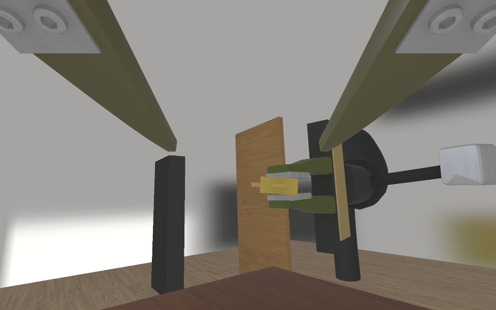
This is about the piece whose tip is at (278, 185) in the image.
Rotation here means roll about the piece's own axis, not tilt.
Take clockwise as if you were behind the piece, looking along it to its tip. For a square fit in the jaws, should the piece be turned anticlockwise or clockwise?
Clockwise

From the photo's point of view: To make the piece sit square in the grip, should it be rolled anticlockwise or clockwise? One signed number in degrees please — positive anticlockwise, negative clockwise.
6
